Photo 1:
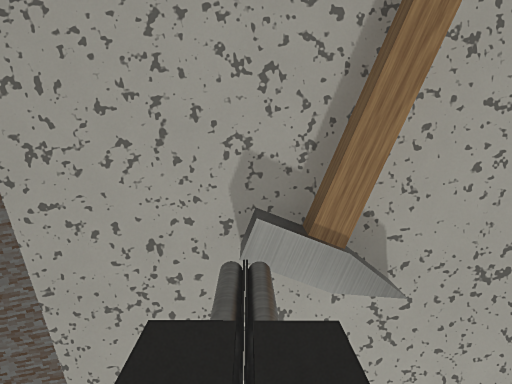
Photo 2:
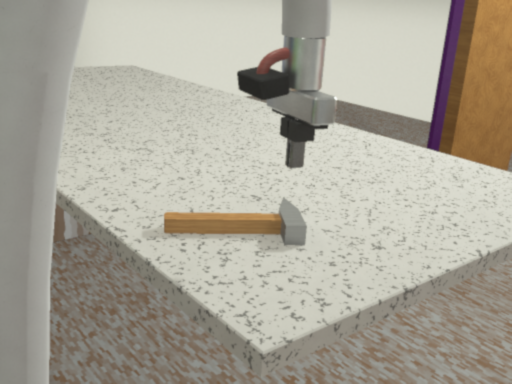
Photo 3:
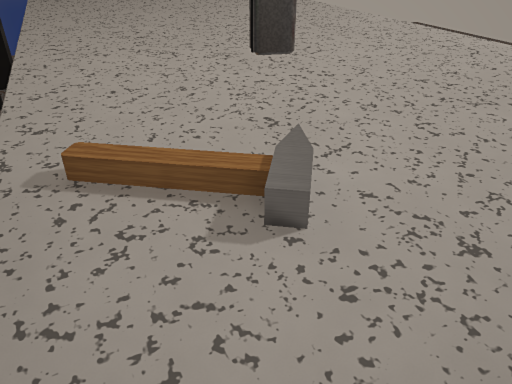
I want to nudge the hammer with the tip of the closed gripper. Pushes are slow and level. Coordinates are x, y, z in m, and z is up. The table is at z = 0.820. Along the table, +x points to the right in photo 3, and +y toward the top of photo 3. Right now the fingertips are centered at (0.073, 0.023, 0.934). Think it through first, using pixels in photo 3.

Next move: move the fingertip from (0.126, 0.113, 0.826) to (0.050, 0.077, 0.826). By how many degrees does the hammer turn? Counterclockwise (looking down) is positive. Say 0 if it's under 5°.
Center of mass: (280, 174)
Path: (329, 159) to (236, 181)
Looking along the push, its line passes 0.018 m right of the center of mass.
Pushing on the right turns it counterclockwise.
Answer: 58
